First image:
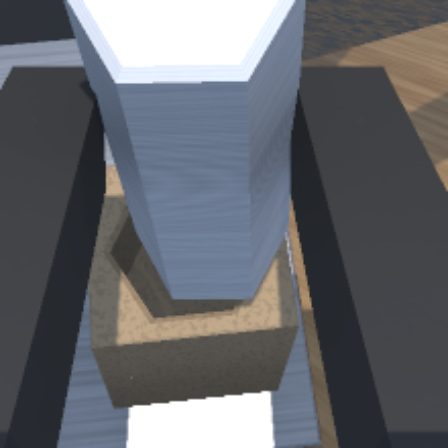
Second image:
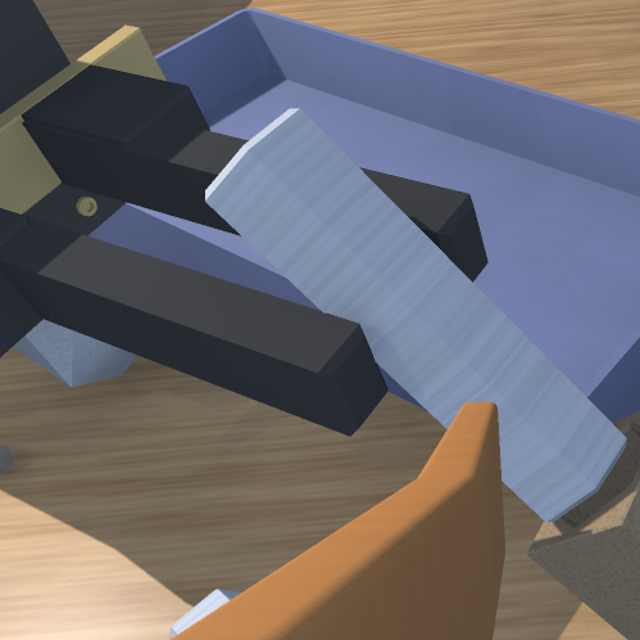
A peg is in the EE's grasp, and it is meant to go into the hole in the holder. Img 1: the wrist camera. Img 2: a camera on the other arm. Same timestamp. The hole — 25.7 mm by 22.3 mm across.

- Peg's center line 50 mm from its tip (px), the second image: (391, 290)
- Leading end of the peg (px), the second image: (583, 477)
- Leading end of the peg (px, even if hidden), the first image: (212, 232)
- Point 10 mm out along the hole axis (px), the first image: (186, 223)
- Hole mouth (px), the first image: (187, 242)
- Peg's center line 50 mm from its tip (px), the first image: (197, 108)

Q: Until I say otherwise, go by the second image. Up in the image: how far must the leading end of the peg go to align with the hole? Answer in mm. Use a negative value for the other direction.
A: +3.3

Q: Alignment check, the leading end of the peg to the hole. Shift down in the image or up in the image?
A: Up

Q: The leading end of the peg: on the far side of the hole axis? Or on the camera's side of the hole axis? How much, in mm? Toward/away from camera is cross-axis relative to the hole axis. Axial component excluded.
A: Camera's side, 2.6 mm

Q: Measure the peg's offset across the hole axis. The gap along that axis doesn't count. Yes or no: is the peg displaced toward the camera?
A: Yes
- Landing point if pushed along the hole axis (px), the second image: (595, 488)

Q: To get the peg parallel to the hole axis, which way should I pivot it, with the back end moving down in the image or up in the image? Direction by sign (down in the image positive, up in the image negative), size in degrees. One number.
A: +2

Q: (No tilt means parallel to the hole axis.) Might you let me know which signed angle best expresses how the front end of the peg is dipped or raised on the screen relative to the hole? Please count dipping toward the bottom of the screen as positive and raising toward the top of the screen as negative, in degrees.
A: +2°
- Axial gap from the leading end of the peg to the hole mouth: 3.5 mm

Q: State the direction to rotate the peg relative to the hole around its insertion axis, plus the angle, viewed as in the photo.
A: counterclockwise, 6°

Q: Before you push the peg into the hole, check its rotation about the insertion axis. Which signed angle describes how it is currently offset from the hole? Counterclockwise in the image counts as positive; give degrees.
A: -6°
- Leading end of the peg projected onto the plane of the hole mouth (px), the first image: (211, 239)
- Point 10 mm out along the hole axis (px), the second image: (567, 439)
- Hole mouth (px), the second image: (603, 472)

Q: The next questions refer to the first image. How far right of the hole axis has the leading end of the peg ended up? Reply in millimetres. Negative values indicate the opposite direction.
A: +4.1

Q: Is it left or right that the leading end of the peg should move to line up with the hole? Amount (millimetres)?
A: Left, 4.1 mm

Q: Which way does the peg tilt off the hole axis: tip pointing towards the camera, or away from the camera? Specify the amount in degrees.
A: 0 degrees
